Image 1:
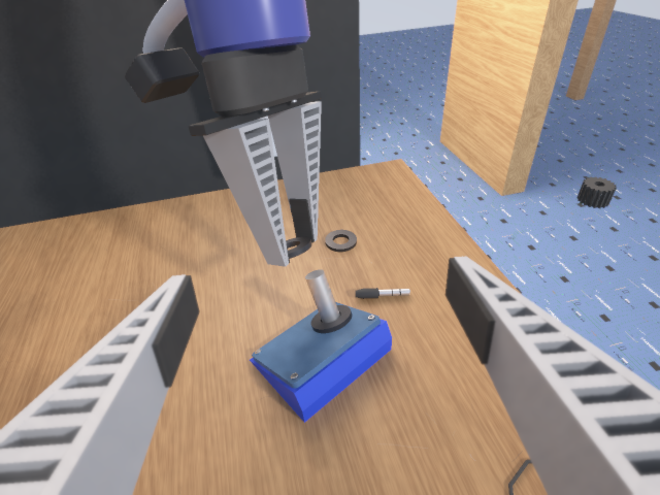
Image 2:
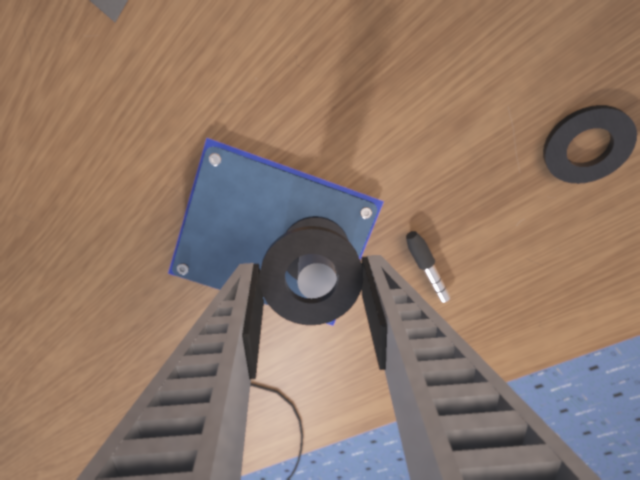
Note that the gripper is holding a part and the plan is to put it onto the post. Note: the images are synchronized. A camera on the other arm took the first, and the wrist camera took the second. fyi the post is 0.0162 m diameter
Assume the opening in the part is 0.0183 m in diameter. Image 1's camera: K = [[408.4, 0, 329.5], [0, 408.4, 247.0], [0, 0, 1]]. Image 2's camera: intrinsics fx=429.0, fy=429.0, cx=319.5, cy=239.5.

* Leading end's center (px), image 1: (291, 250)
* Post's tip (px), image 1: (314, 274)
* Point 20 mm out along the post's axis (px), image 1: (306, 252)
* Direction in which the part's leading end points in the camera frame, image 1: [0.29, 0.90, 0.33]
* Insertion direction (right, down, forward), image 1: [0.32, 0.89, 0.32]
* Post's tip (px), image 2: (317, 281)
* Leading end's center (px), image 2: (311, 274)
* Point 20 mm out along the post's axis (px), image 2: (318, 301)
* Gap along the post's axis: 24 mm
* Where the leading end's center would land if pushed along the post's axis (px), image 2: (310, 253)
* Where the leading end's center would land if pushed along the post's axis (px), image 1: (301, 276)

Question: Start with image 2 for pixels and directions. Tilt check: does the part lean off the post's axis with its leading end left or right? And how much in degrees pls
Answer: 1° left

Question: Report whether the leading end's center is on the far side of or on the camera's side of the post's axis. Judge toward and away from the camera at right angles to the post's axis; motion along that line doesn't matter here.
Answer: Camera's side

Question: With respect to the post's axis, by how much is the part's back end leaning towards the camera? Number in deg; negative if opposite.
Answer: -2

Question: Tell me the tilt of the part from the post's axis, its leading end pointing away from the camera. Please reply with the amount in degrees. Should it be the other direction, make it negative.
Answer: -2
